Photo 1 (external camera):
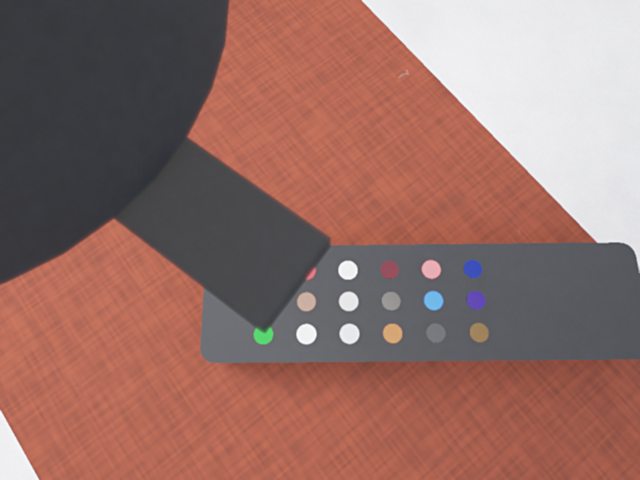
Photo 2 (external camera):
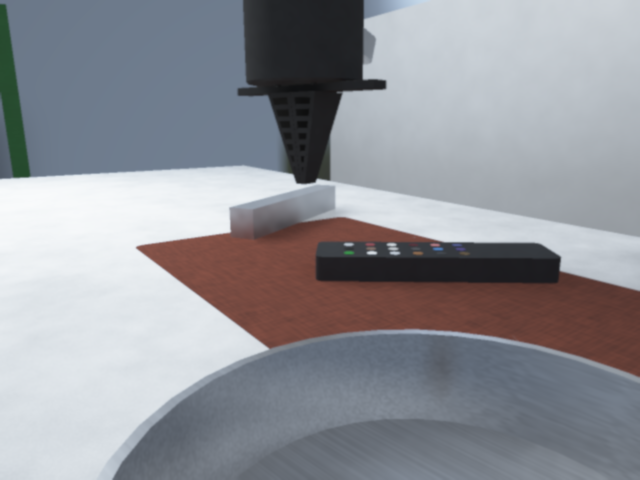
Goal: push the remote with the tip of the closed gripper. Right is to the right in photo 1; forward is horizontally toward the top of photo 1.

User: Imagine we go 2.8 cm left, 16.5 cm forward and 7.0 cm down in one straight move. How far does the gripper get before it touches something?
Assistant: About 13.7 cm
